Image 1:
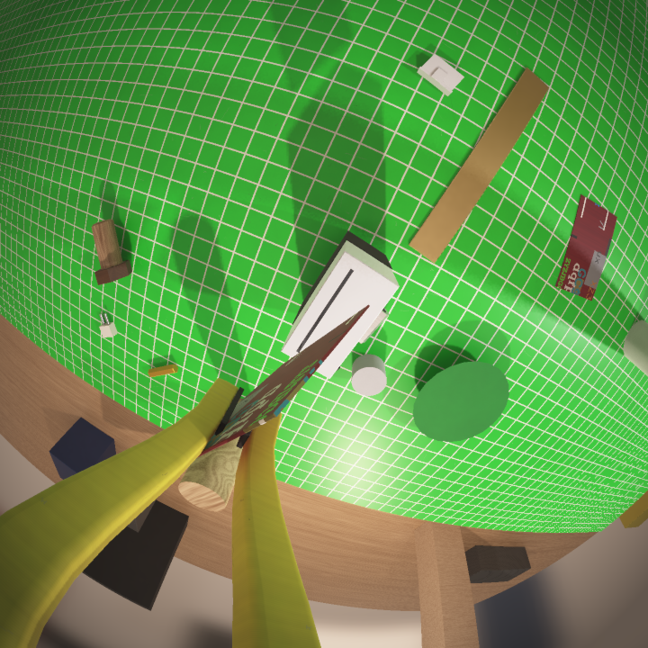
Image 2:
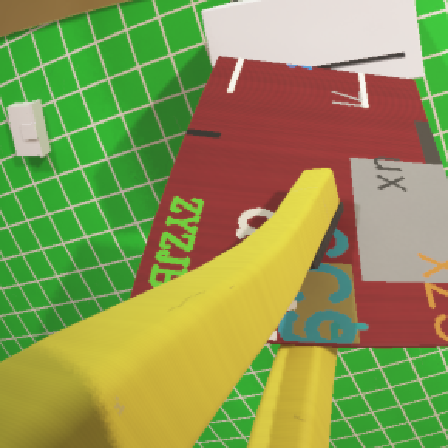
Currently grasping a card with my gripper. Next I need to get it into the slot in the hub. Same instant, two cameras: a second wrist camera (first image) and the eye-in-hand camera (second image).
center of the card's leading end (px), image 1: [322, 337]
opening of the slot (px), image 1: [323, 313]
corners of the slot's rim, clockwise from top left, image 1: [350, 269], [353, 271], [299, 352], [296, 350]
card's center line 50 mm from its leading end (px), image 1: [271, 387]
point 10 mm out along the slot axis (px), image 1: [320, 321]
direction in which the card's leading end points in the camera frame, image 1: [0.32, -0.28, 0.91]
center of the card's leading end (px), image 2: [317, 68]
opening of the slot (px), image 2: [317, 69]
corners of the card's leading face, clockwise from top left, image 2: [223, 55], [409, 78], [408, 81], [223, 59]
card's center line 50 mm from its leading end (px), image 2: [313, 184]
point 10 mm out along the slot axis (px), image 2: [314, 75]
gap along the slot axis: 19.7 mm
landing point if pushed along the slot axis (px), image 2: [322, 56]
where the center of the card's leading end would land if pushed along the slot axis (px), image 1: [326, 320]
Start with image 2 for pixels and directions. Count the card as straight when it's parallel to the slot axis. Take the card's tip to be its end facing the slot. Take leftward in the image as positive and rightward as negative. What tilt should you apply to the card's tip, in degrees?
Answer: -3°
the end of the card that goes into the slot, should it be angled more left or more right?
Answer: right
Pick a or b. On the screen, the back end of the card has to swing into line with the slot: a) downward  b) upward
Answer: b
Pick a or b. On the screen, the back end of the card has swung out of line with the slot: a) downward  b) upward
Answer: a
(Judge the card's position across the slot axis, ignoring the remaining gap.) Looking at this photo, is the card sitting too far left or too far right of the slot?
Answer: It's sitting too far right.
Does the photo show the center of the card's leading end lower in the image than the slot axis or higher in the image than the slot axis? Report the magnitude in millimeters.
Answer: higher, 3.8 mm
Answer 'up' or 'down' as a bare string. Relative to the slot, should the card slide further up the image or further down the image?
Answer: down
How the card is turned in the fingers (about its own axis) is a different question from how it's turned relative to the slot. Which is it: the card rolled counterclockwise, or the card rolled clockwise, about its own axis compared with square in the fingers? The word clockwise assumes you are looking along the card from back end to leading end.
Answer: clockwise
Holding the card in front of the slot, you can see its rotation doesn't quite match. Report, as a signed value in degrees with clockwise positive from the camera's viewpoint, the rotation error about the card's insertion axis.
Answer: +18 degrees
